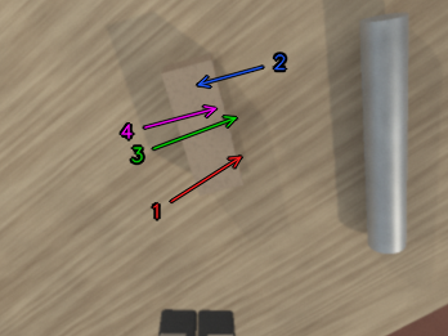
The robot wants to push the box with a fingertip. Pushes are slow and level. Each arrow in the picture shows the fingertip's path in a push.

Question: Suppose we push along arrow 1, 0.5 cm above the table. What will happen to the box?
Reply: It slides, and turns counterclockwise by about 35° (seen from above).
